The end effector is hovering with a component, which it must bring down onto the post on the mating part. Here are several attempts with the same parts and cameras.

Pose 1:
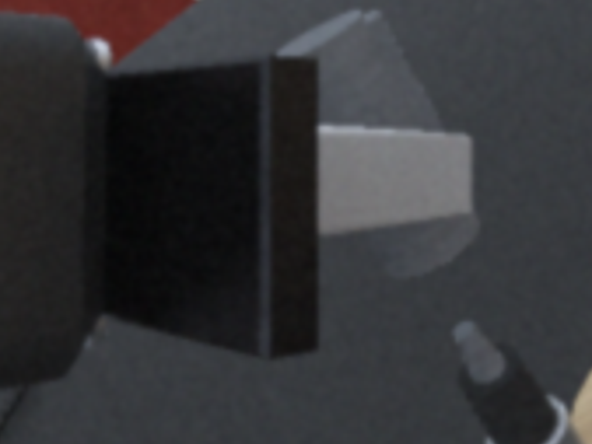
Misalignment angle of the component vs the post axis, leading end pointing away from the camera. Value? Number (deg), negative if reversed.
-9

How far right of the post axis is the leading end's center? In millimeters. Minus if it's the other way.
3

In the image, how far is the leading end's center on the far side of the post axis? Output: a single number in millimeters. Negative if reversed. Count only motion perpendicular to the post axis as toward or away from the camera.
-2

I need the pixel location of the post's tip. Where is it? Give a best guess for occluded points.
(463, 329)

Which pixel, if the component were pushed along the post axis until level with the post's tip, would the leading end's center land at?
(481, 325)

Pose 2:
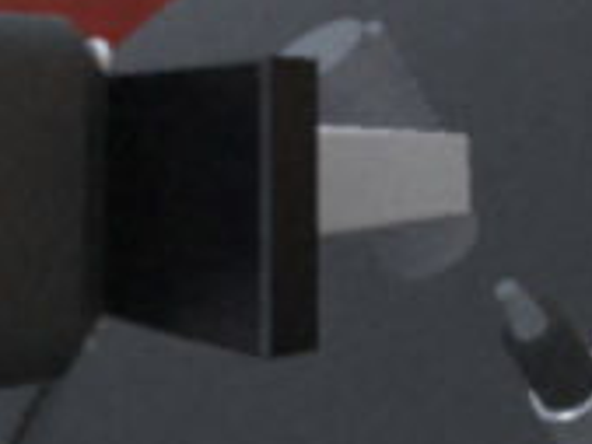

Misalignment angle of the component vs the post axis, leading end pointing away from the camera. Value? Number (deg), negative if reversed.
1

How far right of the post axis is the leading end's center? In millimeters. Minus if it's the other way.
-5

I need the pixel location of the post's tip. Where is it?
(505, 288)

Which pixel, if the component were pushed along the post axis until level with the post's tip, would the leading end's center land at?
(476, 306)

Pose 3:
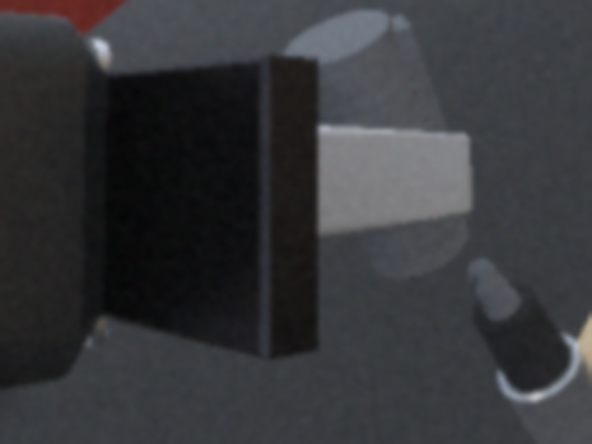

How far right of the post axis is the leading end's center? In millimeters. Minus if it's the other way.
-6

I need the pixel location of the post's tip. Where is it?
(478, 266)

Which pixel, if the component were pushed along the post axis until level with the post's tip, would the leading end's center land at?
(444, 286)

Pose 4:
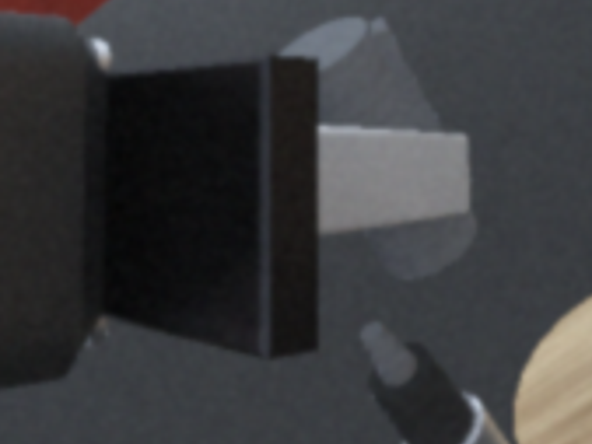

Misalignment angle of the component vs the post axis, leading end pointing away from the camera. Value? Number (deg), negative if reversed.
-1

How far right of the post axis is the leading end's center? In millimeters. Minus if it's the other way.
15

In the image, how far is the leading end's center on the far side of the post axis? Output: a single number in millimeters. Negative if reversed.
5

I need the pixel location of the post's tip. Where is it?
(371, 331)

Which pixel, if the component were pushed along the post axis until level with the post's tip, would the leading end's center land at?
(440, 259)

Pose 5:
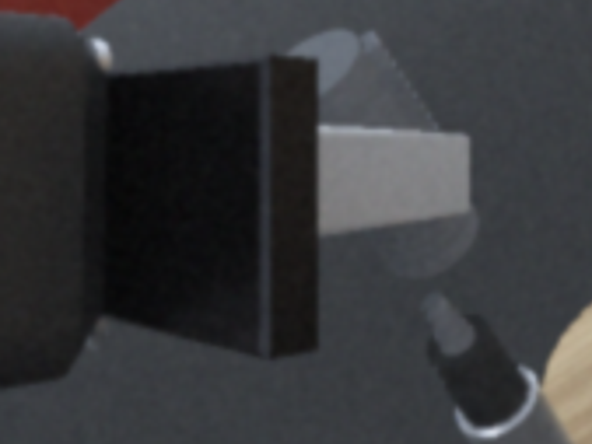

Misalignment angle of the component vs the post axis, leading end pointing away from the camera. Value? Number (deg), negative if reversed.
6

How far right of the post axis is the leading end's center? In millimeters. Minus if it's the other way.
5

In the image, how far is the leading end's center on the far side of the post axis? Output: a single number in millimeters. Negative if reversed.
4

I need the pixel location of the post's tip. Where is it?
(432, 300)

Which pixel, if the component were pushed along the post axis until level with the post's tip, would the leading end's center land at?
(452, 270)

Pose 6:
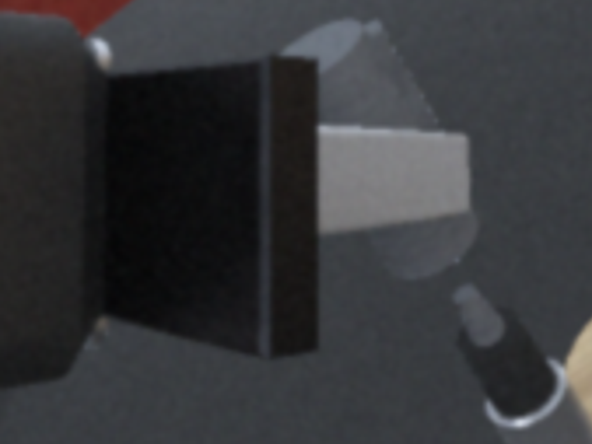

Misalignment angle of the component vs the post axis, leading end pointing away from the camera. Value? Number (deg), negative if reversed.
0

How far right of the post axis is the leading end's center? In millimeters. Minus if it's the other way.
0

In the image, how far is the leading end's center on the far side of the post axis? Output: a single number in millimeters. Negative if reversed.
0

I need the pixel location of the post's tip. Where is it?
(464, 293)

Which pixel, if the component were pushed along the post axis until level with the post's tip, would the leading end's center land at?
(464, 293)

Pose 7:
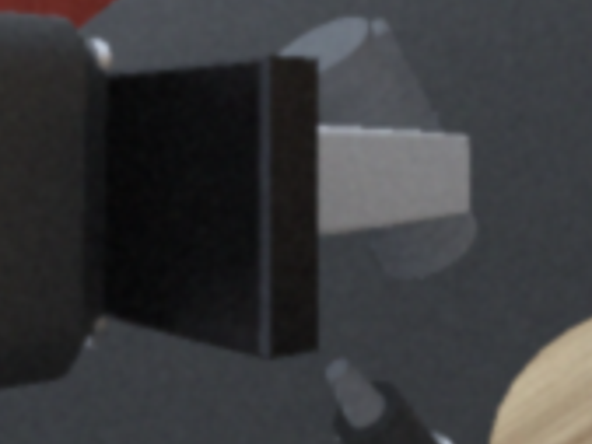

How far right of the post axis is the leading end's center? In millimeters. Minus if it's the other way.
21

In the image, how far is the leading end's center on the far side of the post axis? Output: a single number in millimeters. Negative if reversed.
12

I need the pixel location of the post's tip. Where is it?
(336, 368)

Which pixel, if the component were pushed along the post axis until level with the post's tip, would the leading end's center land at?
(431, 246)

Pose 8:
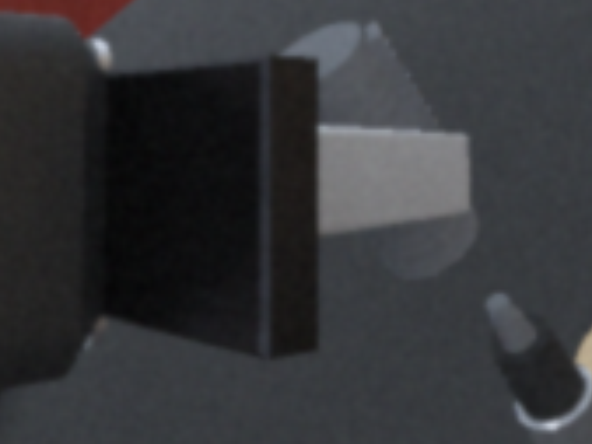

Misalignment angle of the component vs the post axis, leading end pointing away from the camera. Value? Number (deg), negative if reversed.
2

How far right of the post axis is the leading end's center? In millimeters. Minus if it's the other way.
-3

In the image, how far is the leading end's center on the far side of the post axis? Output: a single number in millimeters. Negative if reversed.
-3

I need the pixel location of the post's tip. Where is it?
(496, 301)

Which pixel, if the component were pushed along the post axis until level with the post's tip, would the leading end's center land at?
(484, 323)
